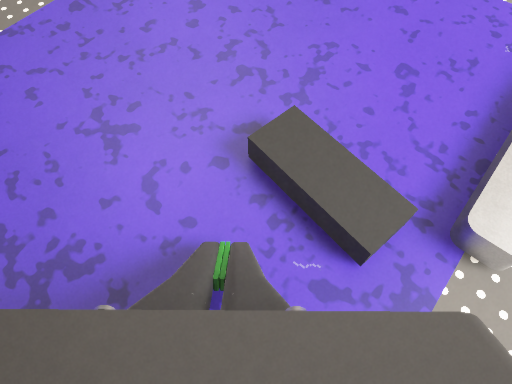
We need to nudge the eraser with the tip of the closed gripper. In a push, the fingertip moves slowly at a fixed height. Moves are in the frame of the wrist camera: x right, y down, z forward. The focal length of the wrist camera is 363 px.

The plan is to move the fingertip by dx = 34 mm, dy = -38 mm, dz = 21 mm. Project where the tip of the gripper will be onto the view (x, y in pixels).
(320, 138)

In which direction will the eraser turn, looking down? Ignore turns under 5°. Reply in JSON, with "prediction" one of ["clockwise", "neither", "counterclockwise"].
{"prediction": "clockwise"}
